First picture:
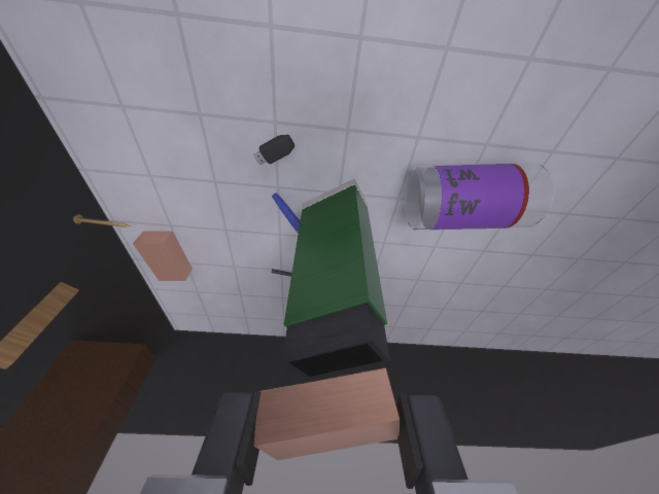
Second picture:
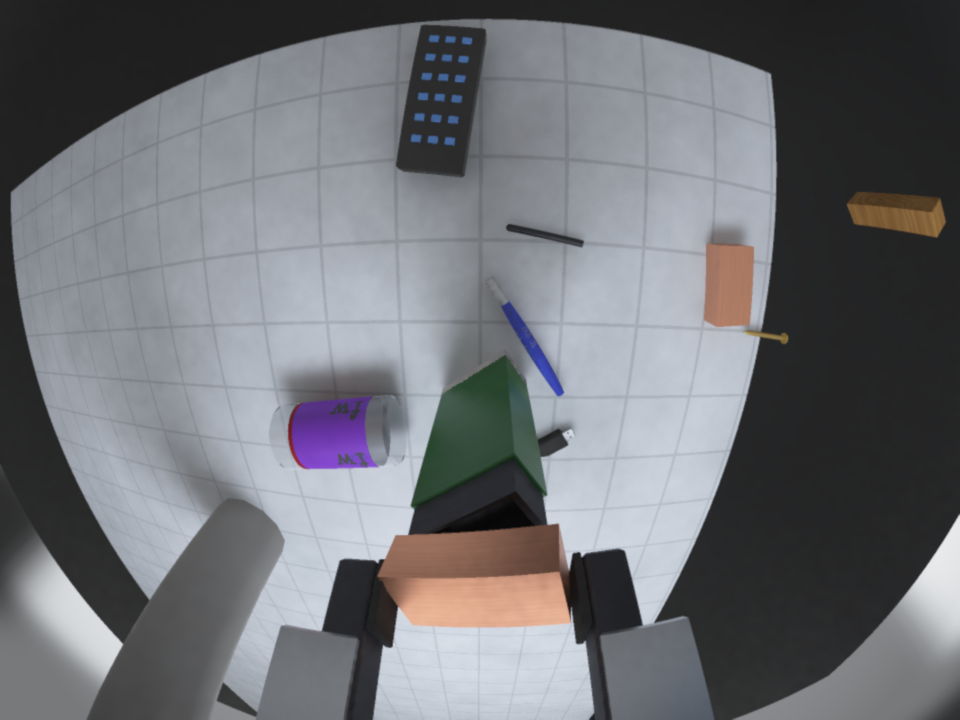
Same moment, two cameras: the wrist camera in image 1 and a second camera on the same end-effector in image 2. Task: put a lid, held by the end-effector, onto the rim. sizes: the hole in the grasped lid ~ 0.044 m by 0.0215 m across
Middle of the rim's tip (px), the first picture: (335, 361)
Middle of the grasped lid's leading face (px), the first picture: (327, 391)
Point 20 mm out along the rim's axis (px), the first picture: (335, 414)
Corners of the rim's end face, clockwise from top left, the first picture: (281, 362), (371, 340), (390, 360), (306, 378)
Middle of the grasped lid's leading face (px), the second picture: (484, 559)
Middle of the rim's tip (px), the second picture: (475, 537)
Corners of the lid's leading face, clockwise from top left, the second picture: (395, 534), (559, 522), (570, 577), (425, 585)
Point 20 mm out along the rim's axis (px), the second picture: (472, 585)
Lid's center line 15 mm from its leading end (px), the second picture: (476, 599)
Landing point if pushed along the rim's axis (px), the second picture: (484, 533)
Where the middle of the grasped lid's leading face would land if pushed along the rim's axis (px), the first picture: (328, 363)
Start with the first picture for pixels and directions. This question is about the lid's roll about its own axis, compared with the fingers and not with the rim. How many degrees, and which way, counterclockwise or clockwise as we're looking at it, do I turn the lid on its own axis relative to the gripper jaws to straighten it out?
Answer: 10.0 degrees clockwise
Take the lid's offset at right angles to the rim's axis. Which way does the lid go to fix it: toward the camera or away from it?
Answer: Toward the camera, 2 mm.
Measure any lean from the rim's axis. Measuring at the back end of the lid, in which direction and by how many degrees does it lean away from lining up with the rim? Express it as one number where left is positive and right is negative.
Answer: -6.9°
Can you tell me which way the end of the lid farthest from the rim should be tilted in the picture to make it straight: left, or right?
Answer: Left
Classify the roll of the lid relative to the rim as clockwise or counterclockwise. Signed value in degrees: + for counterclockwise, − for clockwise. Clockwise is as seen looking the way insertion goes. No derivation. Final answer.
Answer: -19.3
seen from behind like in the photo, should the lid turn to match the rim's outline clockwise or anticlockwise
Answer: anticlockwise
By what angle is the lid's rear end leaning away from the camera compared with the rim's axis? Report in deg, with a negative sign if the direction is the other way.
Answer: -1.5
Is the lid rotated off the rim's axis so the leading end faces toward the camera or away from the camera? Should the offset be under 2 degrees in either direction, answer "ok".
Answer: ok
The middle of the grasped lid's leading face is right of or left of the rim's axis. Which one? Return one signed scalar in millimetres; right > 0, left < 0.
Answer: -3
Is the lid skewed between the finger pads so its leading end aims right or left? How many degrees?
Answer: Left, 7.0 degrees
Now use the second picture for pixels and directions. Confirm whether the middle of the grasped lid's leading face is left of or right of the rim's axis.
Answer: Right
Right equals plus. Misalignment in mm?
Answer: 3 mm
